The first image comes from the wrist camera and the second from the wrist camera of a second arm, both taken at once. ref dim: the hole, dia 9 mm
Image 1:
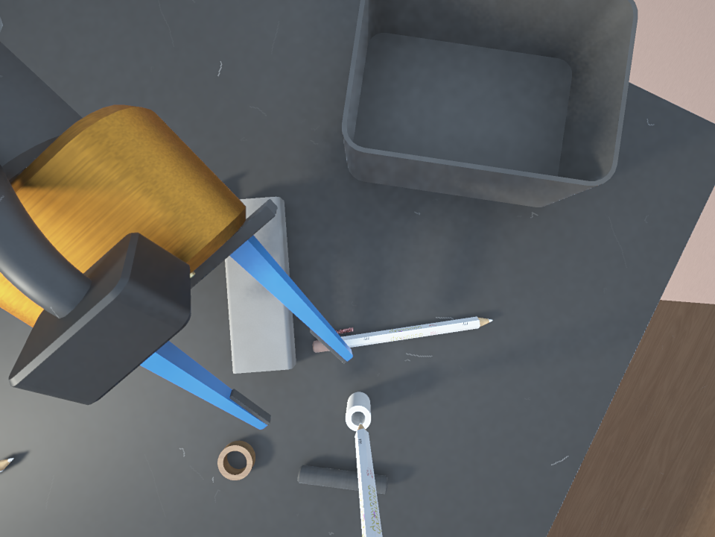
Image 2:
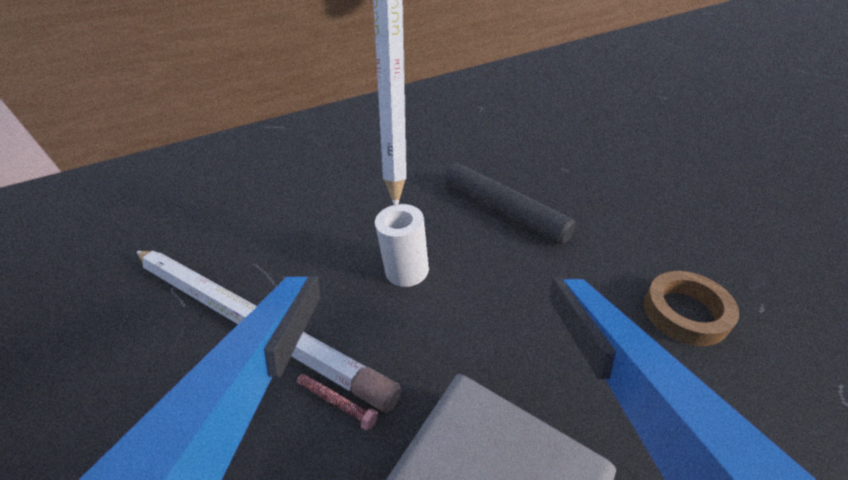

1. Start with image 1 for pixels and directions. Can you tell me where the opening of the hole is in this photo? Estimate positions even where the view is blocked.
[358, 418]
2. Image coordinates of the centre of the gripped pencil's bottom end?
[360, 423]
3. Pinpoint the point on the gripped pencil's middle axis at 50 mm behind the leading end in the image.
[367, 494]
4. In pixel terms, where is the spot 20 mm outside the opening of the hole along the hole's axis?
[357, 433]
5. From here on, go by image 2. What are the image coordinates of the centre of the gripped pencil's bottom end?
[395, 205]
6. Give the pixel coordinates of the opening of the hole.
[399, 219]
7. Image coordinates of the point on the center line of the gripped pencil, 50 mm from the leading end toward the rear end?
[389, 29]
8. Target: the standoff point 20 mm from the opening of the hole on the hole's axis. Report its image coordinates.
[391, 167]
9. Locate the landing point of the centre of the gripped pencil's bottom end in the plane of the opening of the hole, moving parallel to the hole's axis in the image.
[397, 216]
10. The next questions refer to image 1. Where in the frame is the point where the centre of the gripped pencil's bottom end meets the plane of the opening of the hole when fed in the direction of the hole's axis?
[360, 419]
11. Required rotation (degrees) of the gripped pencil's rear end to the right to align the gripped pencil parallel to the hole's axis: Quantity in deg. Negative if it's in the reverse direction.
-5
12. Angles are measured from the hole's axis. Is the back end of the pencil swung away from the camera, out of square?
Yes
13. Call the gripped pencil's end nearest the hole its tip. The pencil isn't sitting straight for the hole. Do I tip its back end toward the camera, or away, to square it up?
Toward
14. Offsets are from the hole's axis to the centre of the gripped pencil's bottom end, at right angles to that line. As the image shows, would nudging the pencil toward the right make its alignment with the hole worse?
Yes
